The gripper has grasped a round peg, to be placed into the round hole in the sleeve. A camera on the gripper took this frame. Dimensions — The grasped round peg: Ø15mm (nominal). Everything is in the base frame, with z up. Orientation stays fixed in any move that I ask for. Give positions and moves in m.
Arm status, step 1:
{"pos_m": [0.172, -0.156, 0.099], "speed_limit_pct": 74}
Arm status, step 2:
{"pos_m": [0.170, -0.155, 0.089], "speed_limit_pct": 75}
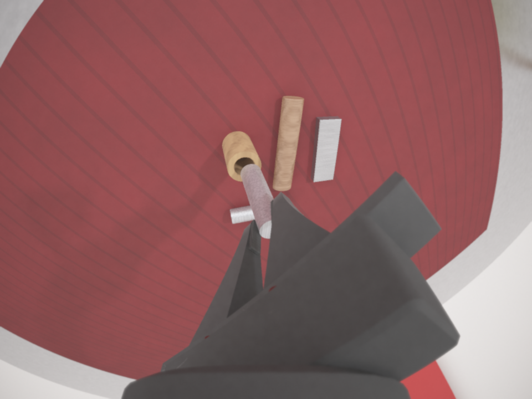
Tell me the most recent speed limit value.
75%
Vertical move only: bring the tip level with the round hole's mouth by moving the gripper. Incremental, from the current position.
[0.000, 0.000, -0.006]
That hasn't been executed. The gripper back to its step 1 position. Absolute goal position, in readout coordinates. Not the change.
[0.172, -0.156, 0.099]
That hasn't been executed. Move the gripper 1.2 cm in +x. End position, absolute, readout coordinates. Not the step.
[0.182, -0.155, 0.089]
